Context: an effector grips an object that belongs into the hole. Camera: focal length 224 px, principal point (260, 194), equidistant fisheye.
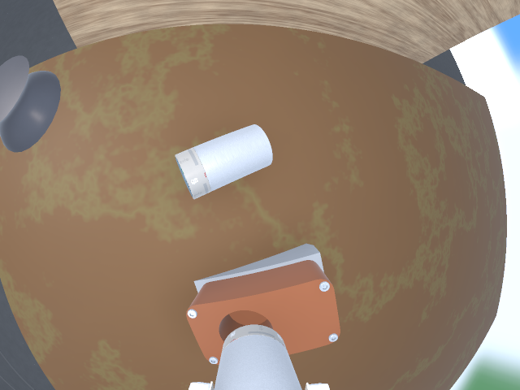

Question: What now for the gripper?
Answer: Swing the object's tail end 3.4 degrees left and 11.6 degrees farther from the camera, pivoting on its leading end. Shift the object 6 mm left and 4 mm farther from the camera. Then guide it straight in.
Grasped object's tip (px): (254, 350)
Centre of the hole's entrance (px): (245, 332)
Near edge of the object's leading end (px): (256, 324)
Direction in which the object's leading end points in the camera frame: [-0.06, 0.18, 0.98]
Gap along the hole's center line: 22 mm
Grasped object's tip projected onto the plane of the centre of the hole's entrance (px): (255, 328)
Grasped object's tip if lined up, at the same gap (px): (242, 354)
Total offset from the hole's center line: 7 mm
